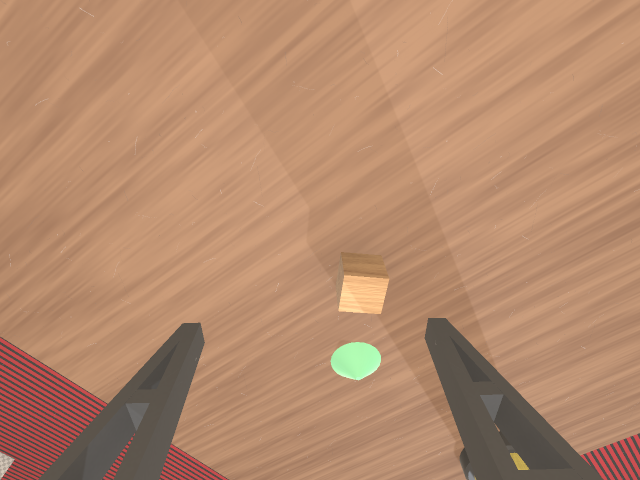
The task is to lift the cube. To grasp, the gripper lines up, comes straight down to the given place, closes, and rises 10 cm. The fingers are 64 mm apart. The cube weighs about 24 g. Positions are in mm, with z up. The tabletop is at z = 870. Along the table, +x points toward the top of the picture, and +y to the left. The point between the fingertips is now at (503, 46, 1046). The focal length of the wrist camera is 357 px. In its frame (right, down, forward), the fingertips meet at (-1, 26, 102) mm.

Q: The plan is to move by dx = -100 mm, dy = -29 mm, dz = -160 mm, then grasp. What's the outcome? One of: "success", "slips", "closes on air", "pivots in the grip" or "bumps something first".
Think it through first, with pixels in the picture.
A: Open fingertips: (310, 285) and (388, 284)
Their height above the table: 15 mm
Way in: clear.
The fingers overlap it by 19 mm from their tips.
Width at the pads: 34 mm
Once gripped, the pads press on it about 5° from head-on.
Weight: about 24 g
Center of mass: (360, 282), 4 mm horizontally from the middle of where it's gripped
The pads can hold that.
Answer: success

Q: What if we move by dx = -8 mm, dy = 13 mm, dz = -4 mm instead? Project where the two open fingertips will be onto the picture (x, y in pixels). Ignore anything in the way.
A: (166, 342) and (375, 338)

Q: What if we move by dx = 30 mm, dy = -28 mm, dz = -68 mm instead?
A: (304, 159) and (457, 158)
